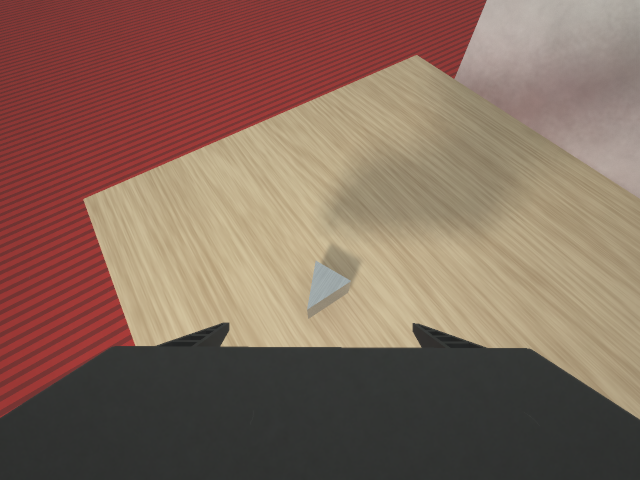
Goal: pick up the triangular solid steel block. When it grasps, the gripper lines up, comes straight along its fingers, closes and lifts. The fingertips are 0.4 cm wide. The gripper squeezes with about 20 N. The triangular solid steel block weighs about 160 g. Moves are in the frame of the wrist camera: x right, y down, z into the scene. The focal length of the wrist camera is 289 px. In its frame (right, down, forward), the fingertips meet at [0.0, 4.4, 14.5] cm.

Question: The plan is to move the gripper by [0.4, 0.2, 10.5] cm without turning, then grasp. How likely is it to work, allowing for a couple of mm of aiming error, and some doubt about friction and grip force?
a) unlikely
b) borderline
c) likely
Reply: c
